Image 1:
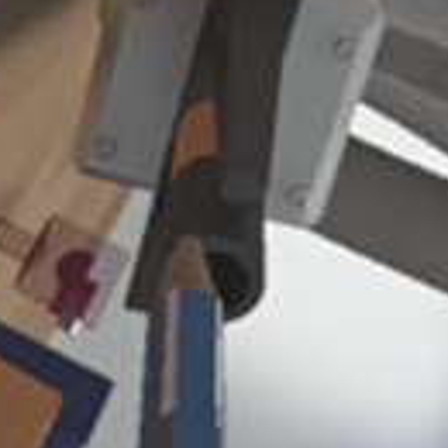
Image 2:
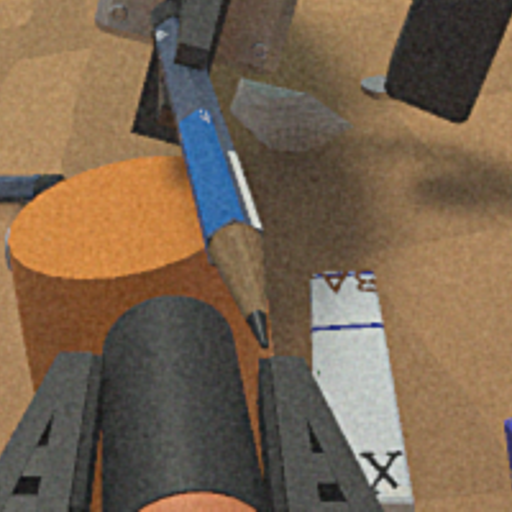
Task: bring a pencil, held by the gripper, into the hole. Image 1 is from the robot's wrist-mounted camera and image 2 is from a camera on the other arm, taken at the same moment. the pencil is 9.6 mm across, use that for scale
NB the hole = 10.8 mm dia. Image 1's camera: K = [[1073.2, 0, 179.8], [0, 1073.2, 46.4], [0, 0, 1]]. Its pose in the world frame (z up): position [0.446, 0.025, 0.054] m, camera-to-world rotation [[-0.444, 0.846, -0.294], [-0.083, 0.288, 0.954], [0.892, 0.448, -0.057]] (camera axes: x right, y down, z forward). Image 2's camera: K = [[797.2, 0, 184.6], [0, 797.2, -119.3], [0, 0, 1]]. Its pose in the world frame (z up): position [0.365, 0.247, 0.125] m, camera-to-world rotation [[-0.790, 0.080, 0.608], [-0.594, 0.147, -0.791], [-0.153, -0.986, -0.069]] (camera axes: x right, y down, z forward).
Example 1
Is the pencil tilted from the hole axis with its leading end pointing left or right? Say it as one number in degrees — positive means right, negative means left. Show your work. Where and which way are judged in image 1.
Leading end at (188, 223)
30 mm back along its center line: (183, 394)
If it were straight, that would be at (172, 380)
The difference has a component of 11.7 px right
At about 9.24 px/mm, that's 11.7 / 9.24 = 1.3 mm
Its rear end leans asin(1.3 / 30) = 2° that way, so its leading end points left
Answer: -2
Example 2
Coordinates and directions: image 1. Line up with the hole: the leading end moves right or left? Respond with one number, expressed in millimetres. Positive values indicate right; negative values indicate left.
3.9
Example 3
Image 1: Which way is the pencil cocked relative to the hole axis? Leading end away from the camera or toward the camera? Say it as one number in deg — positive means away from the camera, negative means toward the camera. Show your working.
If it were straight, the pencil would be seen about 34° from end-on
It's seen about 38° from end-on
Its rear end leans 38 - 34 = 4° away from the camera, so its leading end points toward the camera
Answer: -4
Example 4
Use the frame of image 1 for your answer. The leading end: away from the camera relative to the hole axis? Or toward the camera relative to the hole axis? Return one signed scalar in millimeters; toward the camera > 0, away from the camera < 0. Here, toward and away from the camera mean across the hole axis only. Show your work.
Image 1: leading end at (188, 223), hole at (212, 281)
Image 2: leading end at (264, 346), hole at (168, 351)
Let g be the gap along the axis, d the offset away from image 1's camera, and s the offset to the right in image 1
s ≈ -3.9 mm
In image 1 it looks -7.4 mm out along the axis: 0.6 g + 0.8 d + 0.02 s = -7.4
In image 2 it looks 12.3 mm across the axis (right is positive): -0.96 d + 0.28 s = 12.3
Solving: g = 6.4 mm, d = -14.0 mm
Answer: 14.0
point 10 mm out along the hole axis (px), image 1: (209, 327)
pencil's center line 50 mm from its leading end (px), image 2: (199, 123)
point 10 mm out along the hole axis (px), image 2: (162, 289)
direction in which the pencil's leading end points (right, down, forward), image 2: [0.15, 0.29, -0.95]
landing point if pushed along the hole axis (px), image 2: (275, 389)
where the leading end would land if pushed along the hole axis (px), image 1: (191, 197)
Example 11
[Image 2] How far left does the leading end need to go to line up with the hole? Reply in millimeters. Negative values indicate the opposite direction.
11.7
